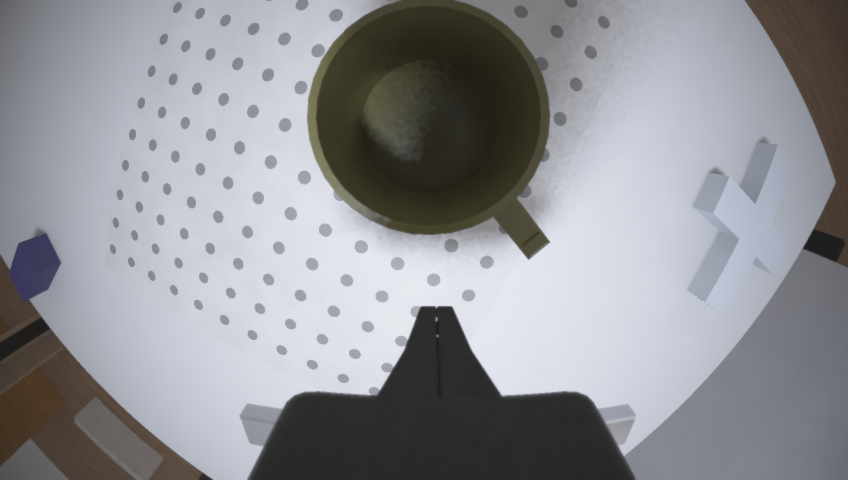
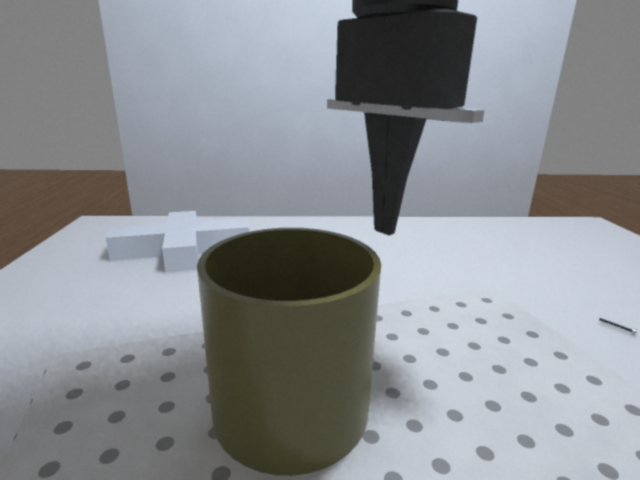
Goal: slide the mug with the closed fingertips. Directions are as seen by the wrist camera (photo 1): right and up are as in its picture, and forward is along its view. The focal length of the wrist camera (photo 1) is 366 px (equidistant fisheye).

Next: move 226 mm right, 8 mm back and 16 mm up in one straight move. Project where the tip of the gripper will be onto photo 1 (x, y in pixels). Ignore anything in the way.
[800, 261]

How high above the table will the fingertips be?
85 mm

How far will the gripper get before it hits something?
All the way
